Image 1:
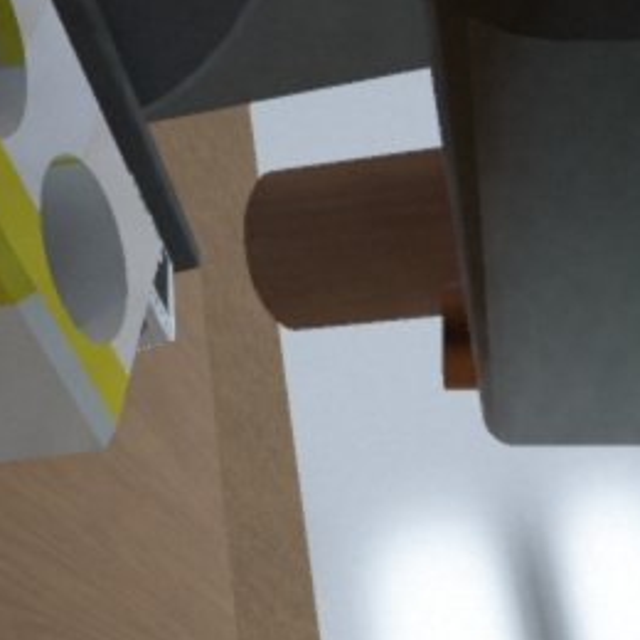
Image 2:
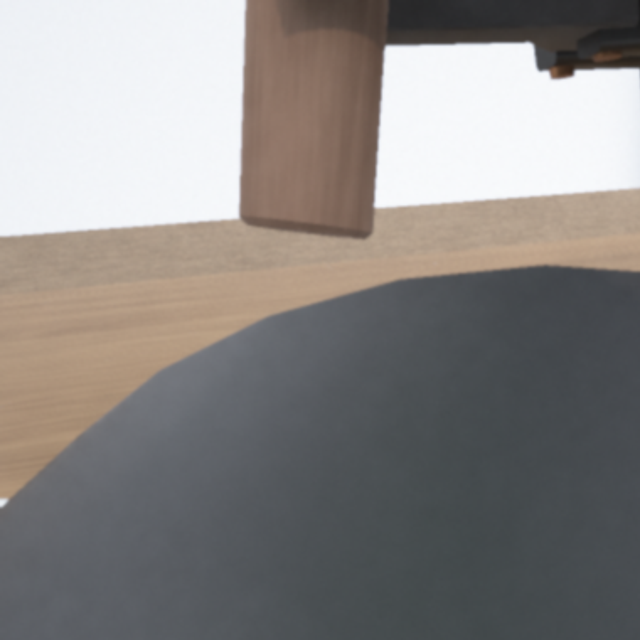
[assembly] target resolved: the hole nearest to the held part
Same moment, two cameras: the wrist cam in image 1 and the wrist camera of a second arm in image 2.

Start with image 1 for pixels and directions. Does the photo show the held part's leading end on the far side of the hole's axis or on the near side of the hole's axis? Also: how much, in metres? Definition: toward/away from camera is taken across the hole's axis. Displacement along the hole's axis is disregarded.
far side, 0.0067 m
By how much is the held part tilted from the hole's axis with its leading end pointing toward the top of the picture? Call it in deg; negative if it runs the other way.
0
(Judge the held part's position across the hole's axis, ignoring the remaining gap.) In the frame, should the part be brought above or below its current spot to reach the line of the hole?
Above
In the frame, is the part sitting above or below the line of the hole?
Below
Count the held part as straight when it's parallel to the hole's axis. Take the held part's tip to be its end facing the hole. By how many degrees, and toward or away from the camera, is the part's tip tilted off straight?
13 degrees, away from the camera.
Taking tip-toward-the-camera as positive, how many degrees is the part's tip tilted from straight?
-13 degrees
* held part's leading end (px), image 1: x=278, y=252
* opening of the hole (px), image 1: x=87, y=250
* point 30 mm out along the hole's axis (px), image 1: x=413, y=208
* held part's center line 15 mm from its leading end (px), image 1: x=424, y=234
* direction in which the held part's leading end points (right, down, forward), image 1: [-0.96, 0.06, 0.26]
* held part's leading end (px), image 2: x=307, y=232
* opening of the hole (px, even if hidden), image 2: x=377, y=348
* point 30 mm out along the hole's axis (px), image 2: x=351, y=102
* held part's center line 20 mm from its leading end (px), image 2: x=316, y=53
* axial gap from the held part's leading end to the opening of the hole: 0.0156 m
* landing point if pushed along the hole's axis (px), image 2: x=324, y=358
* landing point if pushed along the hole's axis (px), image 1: x=120, y=272
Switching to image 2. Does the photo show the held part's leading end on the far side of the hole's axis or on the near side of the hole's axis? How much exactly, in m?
near side, 0.0021 m
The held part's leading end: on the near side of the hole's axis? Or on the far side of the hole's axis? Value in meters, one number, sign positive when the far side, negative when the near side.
-0.0021
